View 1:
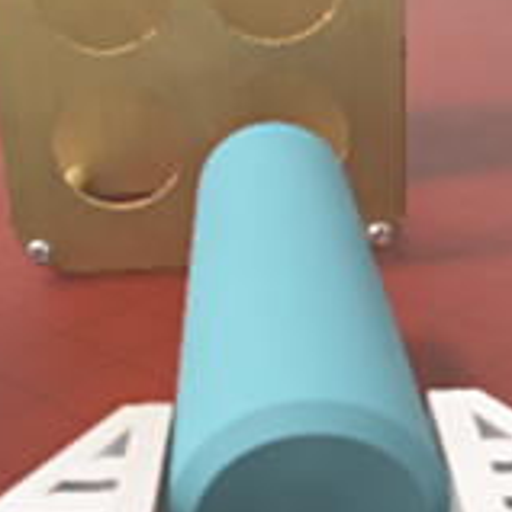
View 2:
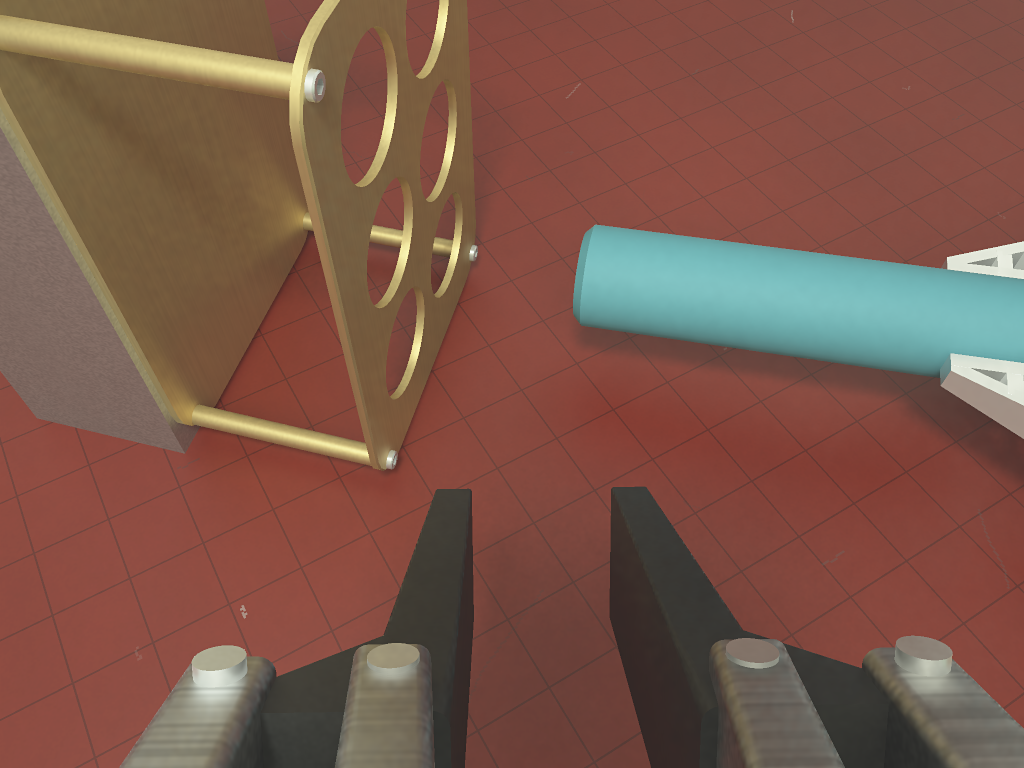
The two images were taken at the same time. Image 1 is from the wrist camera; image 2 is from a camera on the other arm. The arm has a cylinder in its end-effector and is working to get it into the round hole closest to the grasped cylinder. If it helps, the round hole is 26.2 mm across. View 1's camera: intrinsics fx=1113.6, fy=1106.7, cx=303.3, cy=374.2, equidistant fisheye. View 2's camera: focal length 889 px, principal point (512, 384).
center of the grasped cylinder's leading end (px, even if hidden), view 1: (272, 191)
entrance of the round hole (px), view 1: (280, 136)
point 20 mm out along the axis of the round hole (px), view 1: (281, 168)
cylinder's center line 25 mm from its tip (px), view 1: (278, 240)
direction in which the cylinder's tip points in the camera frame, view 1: [-0.06, -0.44, 0.90]
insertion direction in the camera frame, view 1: [-0.03, -0.48, 0.88]
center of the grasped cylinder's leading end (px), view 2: (580, 274)
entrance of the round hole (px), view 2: (447, 245)
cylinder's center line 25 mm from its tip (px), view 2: (684, 288)
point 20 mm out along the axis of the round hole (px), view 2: (525, 260)
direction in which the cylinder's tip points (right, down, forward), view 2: [-0.97, -0.15, 0.16]
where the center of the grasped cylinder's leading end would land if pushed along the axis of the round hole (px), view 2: (445, 248)
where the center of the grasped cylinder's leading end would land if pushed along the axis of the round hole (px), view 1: (272, 134)

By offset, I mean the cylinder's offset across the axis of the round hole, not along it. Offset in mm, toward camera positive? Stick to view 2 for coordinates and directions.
1.4 mm

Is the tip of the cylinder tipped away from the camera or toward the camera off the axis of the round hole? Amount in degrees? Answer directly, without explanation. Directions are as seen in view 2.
1° away

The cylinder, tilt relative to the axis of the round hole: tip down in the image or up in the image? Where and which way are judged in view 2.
down

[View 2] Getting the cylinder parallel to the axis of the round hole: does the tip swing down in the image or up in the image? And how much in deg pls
3° up
